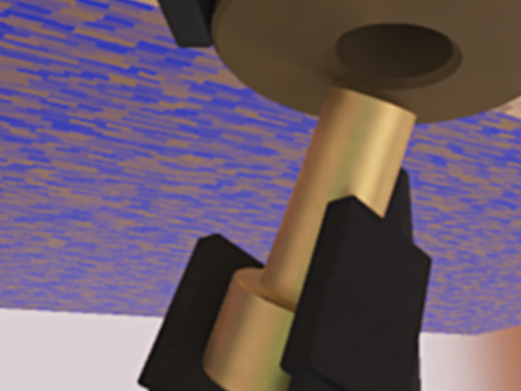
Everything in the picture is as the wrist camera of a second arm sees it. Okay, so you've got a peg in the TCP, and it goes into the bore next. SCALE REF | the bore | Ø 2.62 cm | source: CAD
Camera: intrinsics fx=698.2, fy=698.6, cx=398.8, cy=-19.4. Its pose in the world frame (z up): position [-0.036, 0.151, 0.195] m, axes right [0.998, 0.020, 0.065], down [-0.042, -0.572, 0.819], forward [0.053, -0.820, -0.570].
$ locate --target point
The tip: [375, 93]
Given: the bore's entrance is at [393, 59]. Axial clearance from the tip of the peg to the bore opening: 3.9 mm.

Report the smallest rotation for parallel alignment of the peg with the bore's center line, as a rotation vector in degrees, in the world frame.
[-20, 18, -2]
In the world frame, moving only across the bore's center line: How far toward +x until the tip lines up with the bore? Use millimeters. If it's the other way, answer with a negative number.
4
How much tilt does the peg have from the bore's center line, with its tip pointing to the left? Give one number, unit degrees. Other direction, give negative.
-18
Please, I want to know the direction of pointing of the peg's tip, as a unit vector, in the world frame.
[0.37, 0.33, -0.87]
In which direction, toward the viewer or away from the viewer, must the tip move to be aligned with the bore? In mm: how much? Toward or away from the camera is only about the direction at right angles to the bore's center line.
Toward, 9 mm
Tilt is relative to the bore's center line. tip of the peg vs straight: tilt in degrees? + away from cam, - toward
-21°
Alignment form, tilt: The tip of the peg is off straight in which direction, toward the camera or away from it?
The tip is off straight by 21° toward the camera.
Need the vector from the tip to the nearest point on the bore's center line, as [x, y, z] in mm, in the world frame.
[3.9, 8.9, 0.2]
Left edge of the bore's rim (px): [334, 58]
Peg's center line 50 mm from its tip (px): [296, 321]
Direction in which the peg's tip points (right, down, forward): [0.32, -0.92, 0.24]
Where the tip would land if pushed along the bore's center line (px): [376, 77]
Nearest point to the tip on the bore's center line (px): [393, 75]
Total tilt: 27 deg
